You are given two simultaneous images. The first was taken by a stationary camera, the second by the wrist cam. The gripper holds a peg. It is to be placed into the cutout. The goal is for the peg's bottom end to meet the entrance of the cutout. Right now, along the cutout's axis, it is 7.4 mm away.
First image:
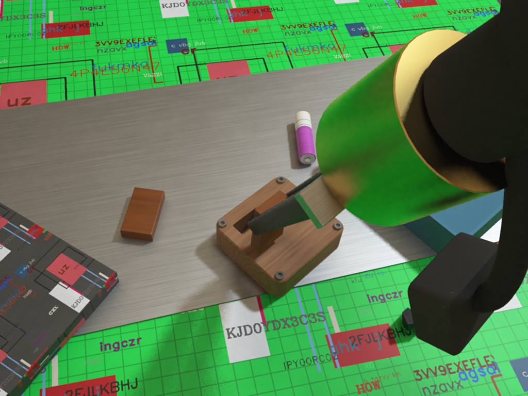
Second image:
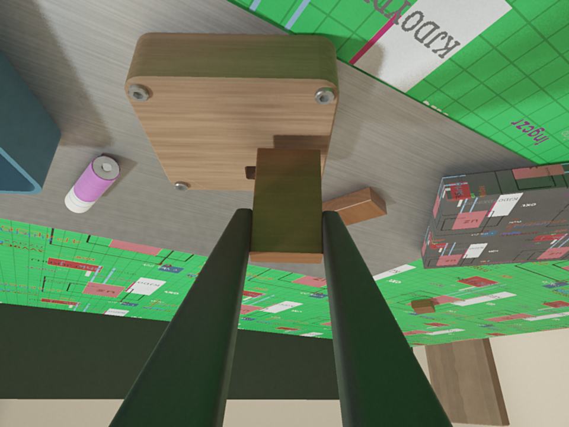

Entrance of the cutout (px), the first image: (249, 220)
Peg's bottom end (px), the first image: (266, 238)
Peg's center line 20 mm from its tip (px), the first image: (269, 222)
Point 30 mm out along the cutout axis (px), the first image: (251, 195)
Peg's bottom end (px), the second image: (288, 156)
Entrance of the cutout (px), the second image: (273, 173)
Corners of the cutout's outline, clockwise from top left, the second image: (244, 165), (302, 166), (300, 180), (246, 179)
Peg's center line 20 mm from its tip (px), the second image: (287, 201)
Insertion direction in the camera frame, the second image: [0.01, -0.89, 0.45]
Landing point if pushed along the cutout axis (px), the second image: (288, 140)
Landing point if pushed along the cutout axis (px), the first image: (266, 244)
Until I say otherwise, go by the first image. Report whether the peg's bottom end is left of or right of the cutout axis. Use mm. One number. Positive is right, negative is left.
13.3
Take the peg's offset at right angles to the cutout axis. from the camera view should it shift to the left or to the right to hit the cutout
to the left
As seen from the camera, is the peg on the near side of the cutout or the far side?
near
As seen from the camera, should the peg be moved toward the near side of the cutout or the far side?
far
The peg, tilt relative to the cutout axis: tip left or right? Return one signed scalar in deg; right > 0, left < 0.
-1
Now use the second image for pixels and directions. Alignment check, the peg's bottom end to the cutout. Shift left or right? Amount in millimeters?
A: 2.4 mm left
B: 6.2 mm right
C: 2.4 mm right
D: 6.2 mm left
D
